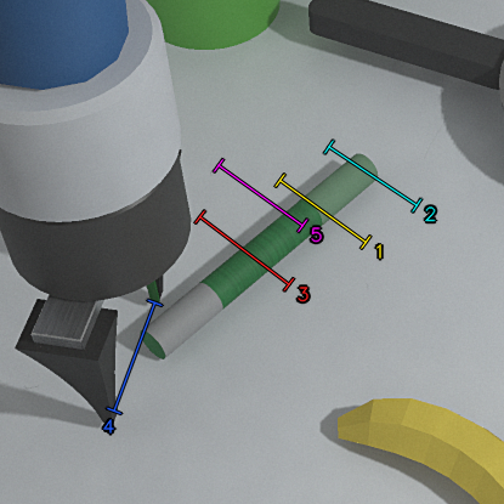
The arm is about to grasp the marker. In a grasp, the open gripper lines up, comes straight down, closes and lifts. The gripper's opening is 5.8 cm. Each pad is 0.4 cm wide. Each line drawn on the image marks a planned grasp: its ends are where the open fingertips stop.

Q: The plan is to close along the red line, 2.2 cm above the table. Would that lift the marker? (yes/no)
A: no
